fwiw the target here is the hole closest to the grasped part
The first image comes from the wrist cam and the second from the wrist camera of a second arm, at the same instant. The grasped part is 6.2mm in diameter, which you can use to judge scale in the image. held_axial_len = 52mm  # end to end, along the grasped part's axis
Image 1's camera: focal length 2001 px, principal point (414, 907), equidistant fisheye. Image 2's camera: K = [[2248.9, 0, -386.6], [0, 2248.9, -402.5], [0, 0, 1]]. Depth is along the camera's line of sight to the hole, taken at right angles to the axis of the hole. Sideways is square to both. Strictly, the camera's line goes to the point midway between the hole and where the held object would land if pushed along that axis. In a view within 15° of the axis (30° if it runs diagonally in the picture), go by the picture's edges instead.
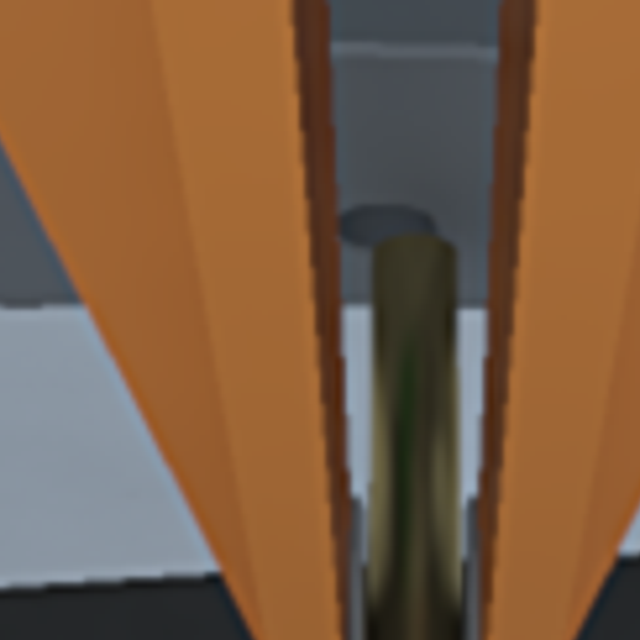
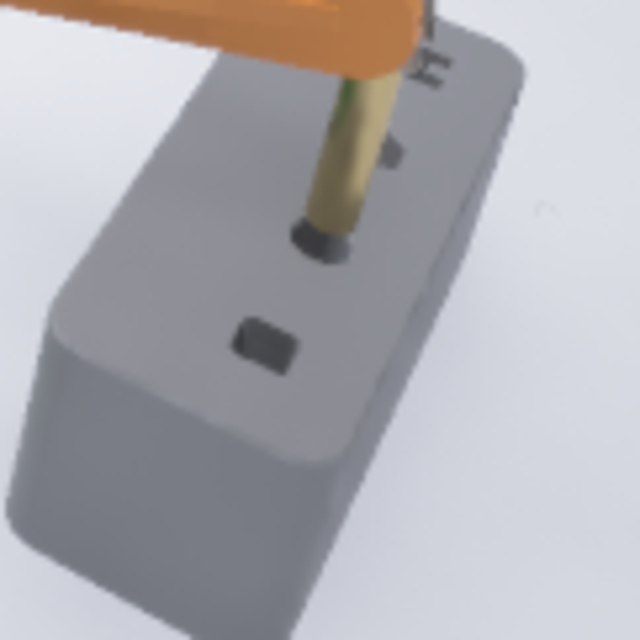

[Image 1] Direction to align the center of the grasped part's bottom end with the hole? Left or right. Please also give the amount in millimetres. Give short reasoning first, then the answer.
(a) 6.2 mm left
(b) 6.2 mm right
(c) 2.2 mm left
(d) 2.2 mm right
Tip at (415, 255), hole at (383, 230)
Gap along the axis ≈ 2.0 mm
Pushed straight in, it lands at (415, 230)
Its miss has a component of 31.7 px right
Scale that way ≈ 14.3 px/mm
Offset = 31.7 / 14.3 = 2.2 mm
Answer: c

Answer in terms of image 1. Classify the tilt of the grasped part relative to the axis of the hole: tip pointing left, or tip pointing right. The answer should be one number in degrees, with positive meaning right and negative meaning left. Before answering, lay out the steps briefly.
Tip at (415, 255)
20 mm back along its center line: (414, 518)
If it were straight, that would be at (415, 518)
The difference has a component of 0.6 px left
At about 15.15 px/mm, that's 0.6 / 15.15 = 0.0 mm
Its back end leans asin(0.0 / 20) = 0° that way
Answer: 0

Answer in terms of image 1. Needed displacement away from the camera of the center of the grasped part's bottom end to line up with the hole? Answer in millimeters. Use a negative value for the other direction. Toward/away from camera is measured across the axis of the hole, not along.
0.0

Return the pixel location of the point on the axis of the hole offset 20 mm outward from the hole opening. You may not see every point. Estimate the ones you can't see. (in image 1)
(381, 490)

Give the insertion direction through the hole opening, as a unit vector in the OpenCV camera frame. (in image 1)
[0.00, -0.98, 0.19]

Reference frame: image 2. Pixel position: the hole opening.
(322, 240)

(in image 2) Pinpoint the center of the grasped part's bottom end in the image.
(331, 216)

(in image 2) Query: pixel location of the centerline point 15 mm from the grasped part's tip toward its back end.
(359, 119)

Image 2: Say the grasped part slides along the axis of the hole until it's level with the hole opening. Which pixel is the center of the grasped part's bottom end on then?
(327, 229)

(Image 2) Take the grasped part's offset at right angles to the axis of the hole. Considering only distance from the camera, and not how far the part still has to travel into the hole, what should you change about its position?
Move it closer to the camera

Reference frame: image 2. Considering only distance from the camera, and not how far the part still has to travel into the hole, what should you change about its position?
Move it closer to the camera
